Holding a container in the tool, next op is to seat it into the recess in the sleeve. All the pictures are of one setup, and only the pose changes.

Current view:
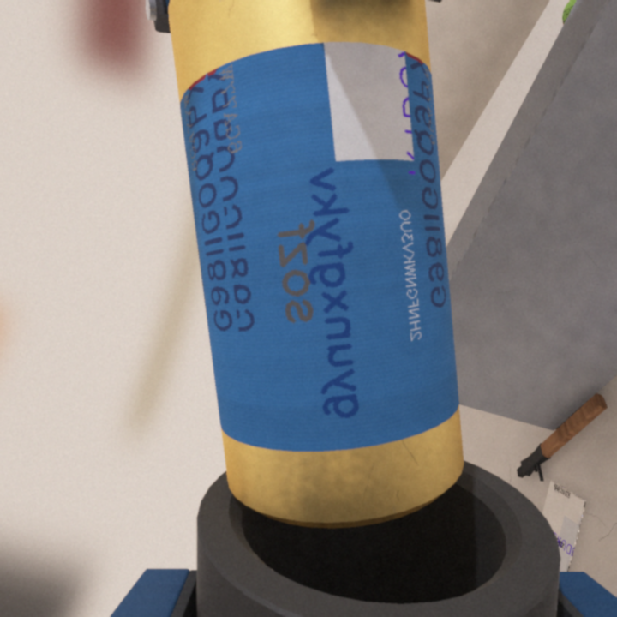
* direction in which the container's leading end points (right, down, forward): [0.11, 0.99, 0.08]

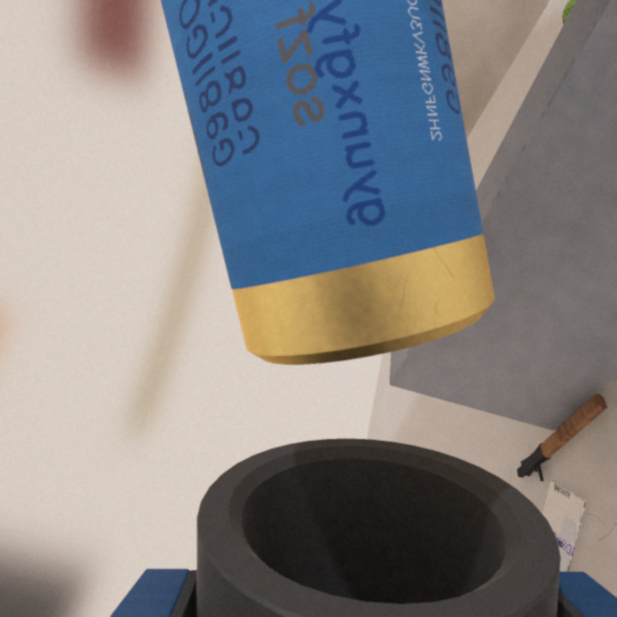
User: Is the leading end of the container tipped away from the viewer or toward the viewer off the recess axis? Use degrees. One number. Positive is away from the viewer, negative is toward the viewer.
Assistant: +3
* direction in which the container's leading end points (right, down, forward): [0.22, 0.97, 0.11]

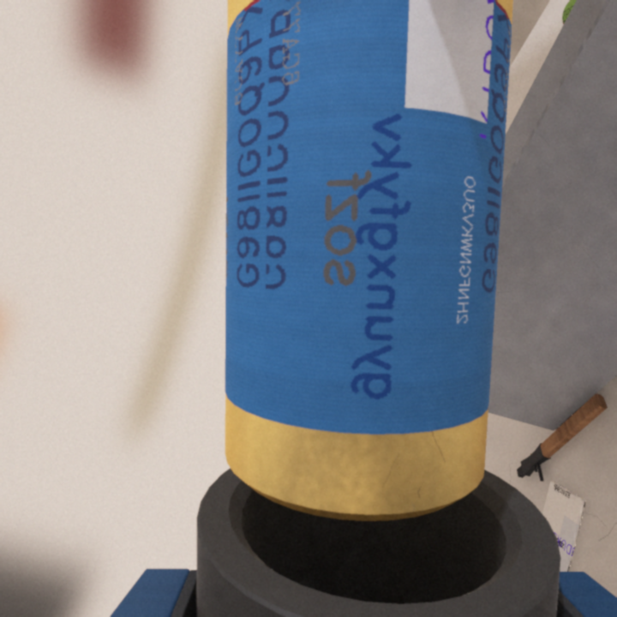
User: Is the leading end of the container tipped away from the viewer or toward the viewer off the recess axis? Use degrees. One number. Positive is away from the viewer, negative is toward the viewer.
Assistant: 0
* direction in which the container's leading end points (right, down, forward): [-0.02, 1.00, 0.09]

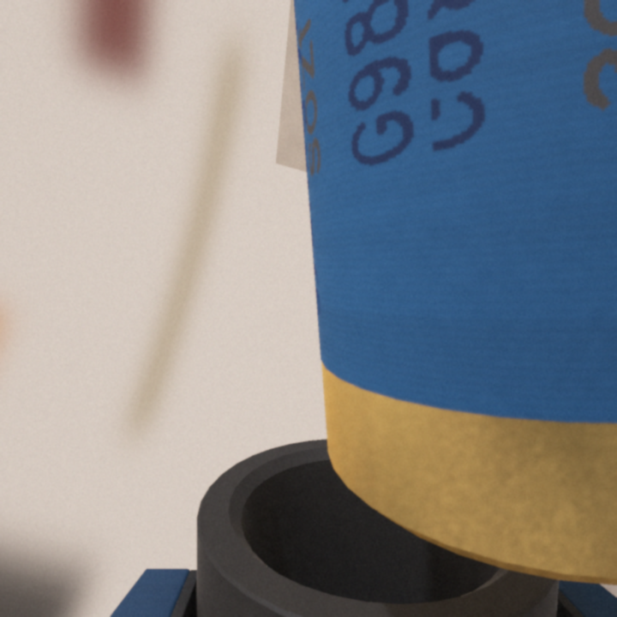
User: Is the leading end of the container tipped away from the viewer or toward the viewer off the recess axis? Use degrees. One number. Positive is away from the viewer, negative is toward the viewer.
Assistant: +4
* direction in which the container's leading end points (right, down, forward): [0.08, 0.99, 0.14]

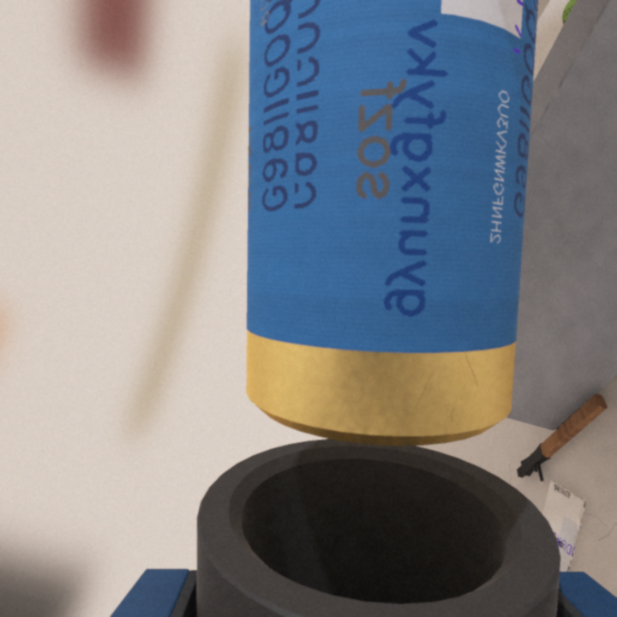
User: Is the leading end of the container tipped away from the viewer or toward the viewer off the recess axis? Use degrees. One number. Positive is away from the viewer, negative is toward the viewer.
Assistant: 0
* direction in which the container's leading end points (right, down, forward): [-0.02, 1.00, 0.09]
